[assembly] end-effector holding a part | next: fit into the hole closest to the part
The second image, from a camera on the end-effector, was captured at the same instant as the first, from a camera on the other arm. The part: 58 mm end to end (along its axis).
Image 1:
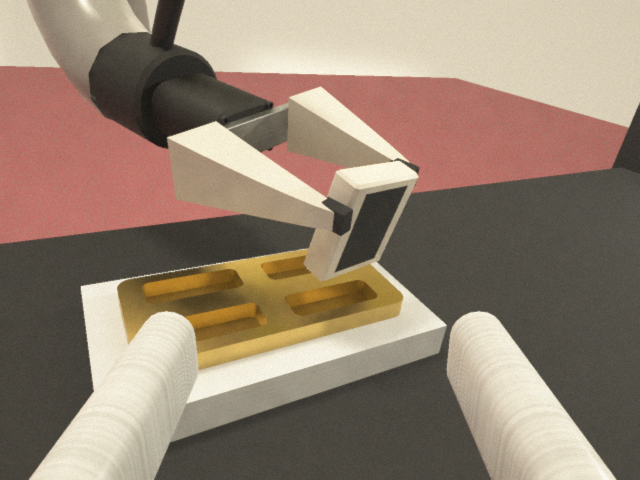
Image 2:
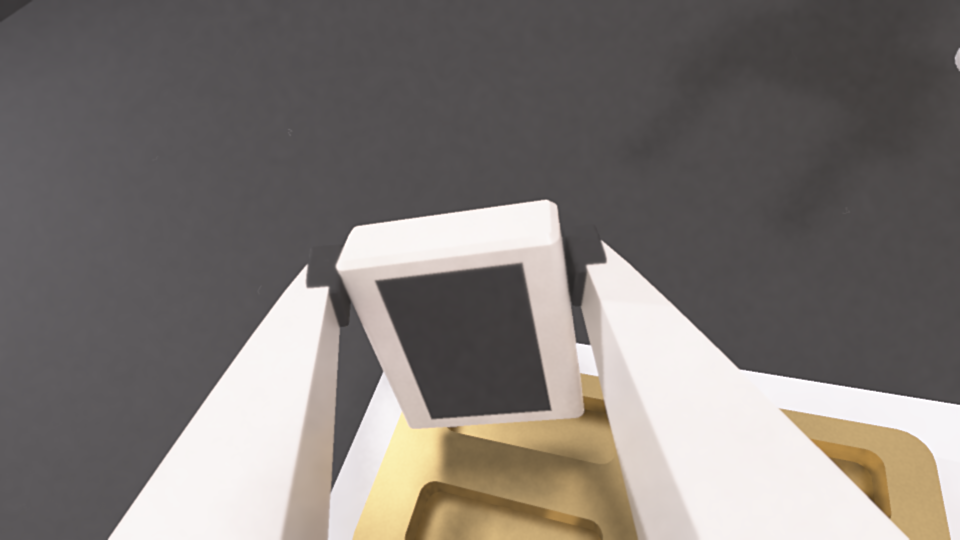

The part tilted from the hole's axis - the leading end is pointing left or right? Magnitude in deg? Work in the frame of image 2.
right, 0.7°
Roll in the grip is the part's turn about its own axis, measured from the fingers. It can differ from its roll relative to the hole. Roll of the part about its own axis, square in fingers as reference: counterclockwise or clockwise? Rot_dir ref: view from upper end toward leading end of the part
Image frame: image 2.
clockwise
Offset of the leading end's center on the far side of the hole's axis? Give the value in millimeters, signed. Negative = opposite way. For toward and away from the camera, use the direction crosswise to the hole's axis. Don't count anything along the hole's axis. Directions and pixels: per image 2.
-1.7
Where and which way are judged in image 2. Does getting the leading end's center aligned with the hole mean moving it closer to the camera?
no
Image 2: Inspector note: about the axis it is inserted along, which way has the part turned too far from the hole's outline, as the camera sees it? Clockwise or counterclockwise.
counterclockwise
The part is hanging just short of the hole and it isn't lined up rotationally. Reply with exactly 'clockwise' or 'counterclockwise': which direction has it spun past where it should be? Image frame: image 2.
counterclockwise
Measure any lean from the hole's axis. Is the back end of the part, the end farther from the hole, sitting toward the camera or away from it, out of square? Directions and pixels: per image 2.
Away from it
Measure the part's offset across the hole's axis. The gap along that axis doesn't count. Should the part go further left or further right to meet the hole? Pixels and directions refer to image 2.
right
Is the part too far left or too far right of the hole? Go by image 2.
left
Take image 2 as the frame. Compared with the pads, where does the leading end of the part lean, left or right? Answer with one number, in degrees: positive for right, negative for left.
9.7
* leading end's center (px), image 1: (342, 263)
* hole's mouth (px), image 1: (332, 296)
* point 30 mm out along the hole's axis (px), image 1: (339, 248)
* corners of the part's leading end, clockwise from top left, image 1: (304, 265), (361, 247), (376, 260), (320, 281)
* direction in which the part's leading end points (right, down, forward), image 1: [-0.29, 0.78, 0.55]
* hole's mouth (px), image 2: (530, 416)
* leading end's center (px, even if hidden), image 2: (495, 403)
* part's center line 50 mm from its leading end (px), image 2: (453, 258)
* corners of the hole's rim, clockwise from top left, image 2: (460, 372), (622, 403), (613, 467), (441, 429)
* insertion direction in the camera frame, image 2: [0.16, 0.63, 0.76]
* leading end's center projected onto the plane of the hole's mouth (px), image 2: (502, 428)
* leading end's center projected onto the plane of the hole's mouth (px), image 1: (338, 288)
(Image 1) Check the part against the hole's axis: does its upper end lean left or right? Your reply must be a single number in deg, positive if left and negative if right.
-11.4
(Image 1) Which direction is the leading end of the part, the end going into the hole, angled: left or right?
left
